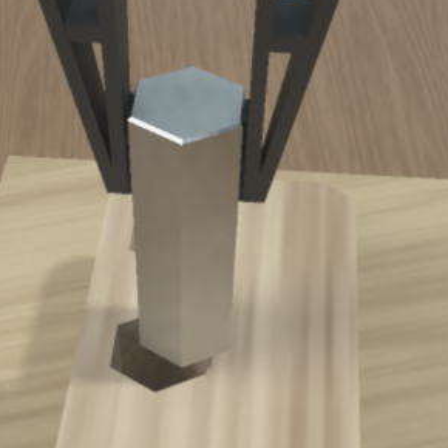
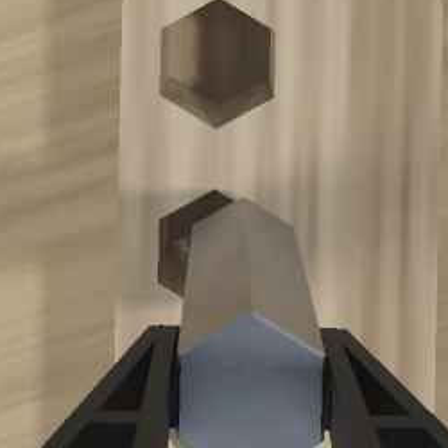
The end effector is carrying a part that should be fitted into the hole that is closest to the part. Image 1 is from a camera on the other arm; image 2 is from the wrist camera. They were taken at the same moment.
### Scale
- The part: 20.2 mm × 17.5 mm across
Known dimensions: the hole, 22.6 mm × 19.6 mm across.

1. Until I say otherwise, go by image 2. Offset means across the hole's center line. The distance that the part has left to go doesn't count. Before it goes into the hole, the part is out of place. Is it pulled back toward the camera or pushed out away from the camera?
Pulled back
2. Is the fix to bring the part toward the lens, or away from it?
Away from the lens, 1.3 mm.
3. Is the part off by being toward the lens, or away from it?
Toward the lens, 1.3 mm.
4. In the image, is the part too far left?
No
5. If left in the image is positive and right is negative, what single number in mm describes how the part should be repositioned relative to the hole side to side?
+5.1 mm
